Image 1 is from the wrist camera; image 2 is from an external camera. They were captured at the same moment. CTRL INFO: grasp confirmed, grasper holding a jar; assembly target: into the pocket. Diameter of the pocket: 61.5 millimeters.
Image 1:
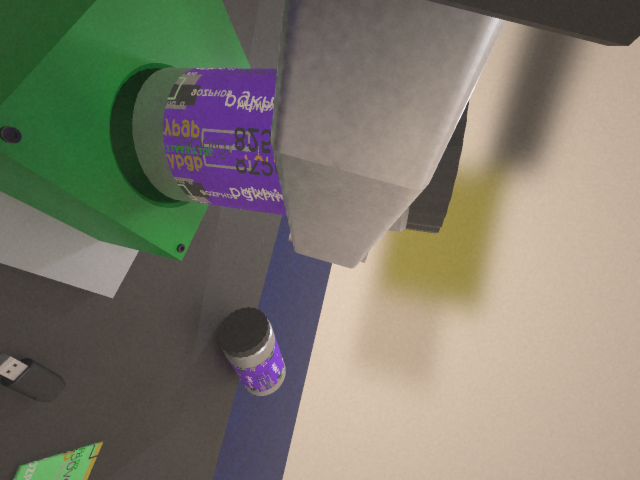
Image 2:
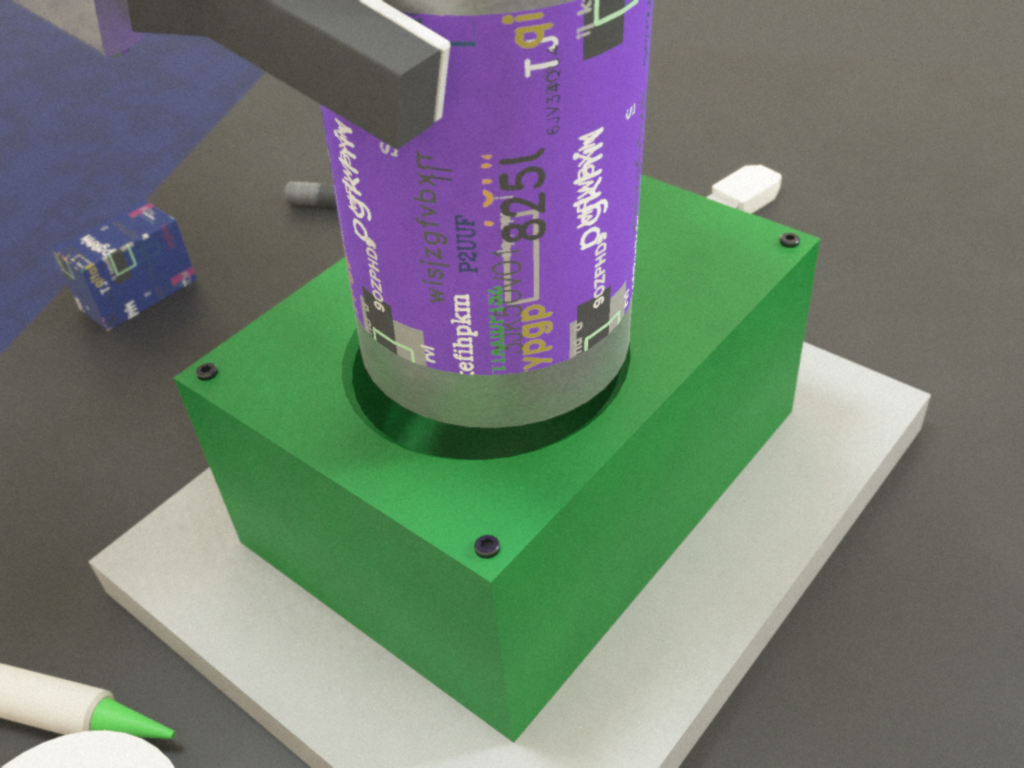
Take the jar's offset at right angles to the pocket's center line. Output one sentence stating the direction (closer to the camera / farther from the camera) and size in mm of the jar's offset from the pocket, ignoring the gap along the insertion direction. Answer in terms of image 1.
The jar is 2.4 mm farther from the camera.
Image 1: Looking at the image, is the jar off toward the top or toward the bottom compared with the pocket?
It's off toward the top of the image.
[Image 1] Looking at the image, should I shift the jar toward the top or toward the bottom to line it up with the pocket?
Shift it toward the bottom of the image.
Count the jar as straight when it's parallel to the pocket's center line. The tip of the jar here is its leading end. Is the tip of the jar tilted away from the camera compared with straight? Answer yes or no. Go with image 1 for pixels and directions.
no
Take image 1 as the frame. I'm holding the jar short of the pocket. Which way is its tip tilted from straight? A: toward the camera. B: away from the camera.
A
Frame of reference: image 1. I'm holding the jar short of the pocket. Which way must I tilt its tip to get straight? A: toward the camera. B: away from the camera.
B
